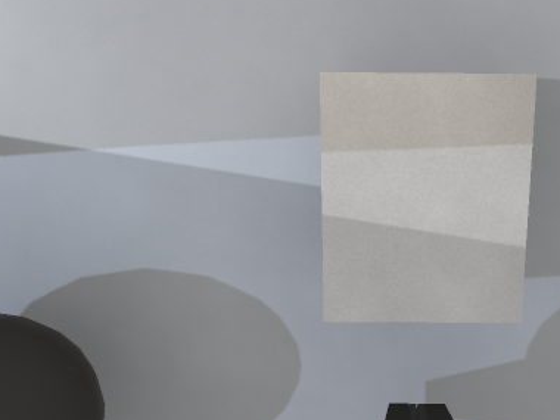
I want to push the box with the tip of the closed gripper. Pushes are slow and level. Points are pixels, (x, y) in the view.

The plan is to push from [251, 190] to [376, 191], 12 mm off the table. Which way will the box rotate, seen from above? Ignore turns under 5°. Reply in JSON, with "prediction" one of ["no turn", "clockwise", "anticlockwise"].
{"prediction": "no turn"}
